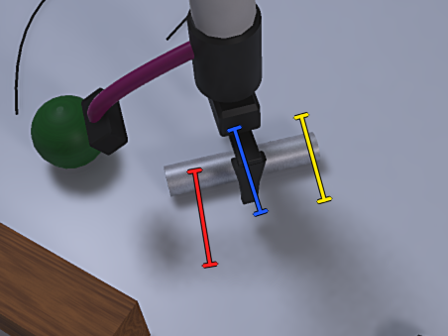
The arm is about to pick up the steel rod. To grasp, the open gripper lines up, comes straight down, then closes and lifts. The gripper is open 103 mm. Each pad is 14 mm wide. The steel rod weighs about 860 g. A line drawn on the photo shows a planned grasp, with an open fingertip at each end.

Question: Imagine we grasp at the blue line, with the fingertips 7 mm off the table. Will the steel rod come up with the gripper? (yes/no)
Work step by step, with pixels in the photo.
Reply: Open fingertips: (234, 128) and (260, 212)
Way in: clear.
The fingers overlap it by 23 mm from their tips.
Width at the pads: 30 mm
Once gripped, the pads press on it head-on.
Weight: about 860 g
Center of mass: (242, 163), 4 mm horizontally from the middle of where it's gripped
The pads can hold that.
Answer: yes
